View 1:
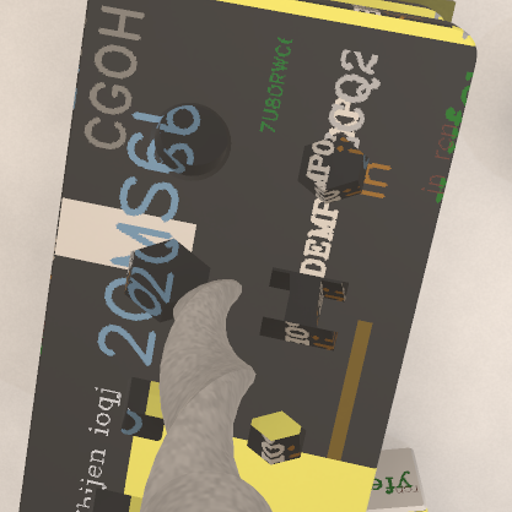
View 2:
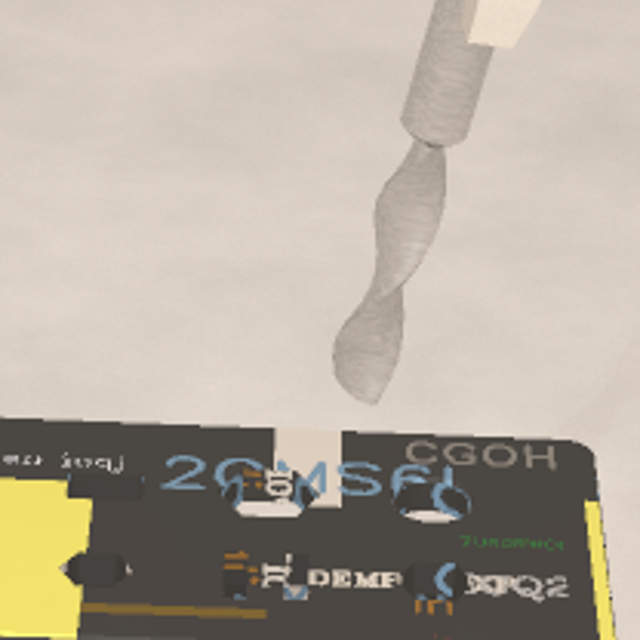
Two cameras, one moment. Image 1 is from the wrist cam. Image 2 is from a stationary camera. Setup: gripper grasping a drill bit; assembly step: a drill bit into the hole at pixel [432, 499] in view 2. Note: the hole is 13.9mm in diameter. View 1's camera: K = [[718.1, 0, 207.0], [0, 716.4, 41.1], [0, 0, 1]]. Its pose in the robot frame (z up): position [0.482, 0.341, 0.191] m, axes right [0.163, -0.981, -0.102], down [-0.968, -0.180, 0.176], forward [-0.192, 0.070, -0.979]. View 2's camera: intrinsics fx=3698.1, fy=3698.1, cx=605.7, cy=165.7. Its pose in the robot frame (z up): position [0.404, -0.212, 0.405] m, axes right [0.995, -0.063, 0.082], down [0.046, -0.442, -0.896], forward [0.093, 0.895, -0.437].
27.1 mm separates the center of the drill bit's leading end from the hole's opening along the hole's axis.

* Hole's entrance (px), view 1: x=190, y=142
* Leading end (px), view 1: x=207, y=300
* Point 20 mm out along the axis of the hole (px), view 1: x=174, y=181
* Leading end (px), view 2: x=355, y=386
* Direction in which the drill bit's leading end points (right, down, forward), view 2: [-0.28, 0.84, 0.47]
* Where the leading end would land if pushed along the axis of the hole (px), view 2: x=347, y=521
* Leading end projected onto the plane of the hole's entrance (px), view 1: x=222, y=224
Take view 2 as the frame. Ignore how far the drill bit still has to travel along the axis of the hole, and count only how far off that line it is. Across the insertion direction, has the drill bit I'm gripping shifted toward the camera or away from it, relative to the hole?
It has shifted toward the camera.
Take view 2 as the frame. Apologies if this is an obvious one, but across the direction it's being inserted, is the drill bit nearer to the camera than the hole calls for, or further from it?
nearer
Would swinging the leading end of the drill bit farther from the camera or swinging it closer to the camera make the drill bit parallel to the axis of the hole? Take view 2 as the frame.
Closer
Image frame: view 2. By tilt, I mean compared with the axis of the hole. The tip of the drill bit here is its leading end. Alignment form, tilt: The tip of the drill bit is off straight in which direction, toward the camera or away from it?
The tip is off straight by 4° away from the camera.
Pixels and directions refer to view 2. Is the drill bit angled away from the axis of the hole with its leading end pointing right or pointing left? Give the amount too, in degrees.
11 degrees left
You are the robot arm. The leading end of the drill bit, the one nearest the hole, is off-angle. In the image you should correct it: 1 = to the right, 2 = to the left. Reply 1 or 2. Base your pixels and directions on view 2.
1
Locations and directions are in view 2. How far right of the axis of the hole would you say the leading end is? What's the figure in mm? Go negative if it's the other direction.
-15
